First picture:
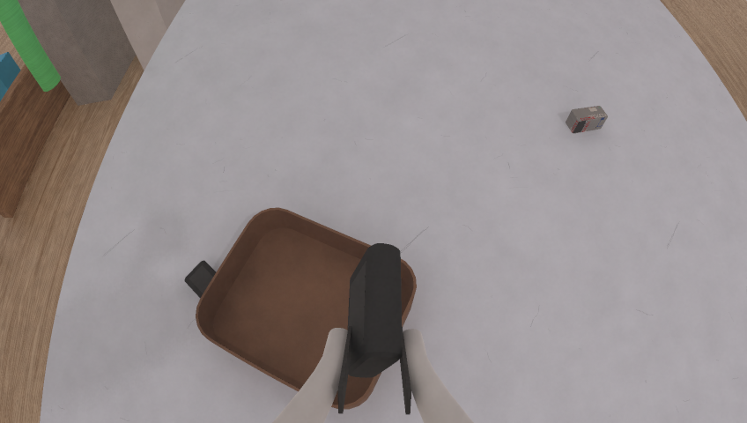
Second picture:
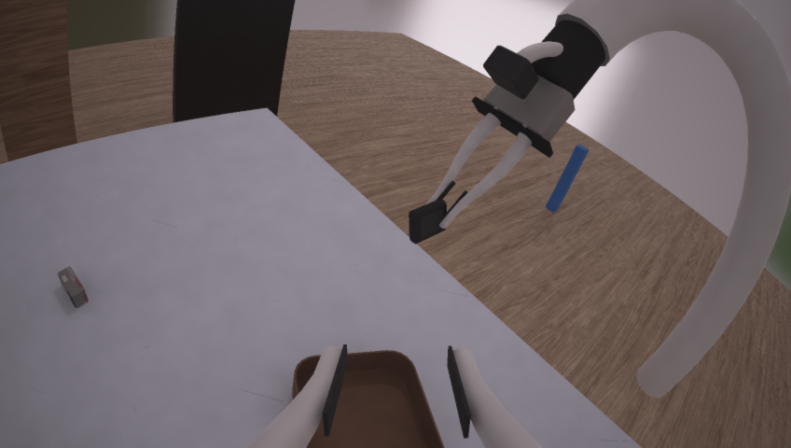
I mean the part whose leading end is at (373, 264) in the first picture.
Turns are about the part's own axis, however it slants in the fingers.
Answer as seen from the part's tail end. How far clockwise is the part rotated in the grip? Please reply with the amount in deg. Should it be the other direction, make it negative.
17

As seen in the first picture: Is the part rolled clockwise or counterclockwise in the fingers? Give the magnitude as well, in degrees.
Clockwise, 17 deg

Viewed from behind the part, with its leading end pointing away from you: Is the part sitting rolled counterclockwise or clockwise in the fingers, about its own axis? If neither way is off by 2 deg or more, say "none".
Clockwise

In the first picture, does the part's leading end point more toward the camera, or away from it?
Away
